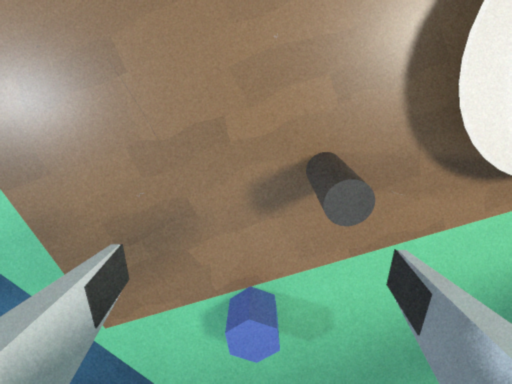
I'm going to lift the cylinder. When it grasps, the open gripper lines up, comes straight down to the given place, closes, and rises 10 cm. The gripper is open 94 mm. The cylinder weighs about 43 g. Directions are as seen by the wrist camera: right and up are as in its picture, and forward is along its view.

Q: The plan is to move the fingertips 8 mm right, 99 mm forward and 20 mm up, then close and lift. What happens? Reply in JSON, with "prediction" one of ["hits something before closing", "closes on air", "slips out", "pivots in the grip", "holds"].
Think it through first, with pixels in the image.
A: Open fingertips: (202, 199) and (334, 201)
Their height above the table: 34 mm
Way in: a finger hits the cylinder at (348, 225).
Answer: {"prediction": "hits something before closing"}
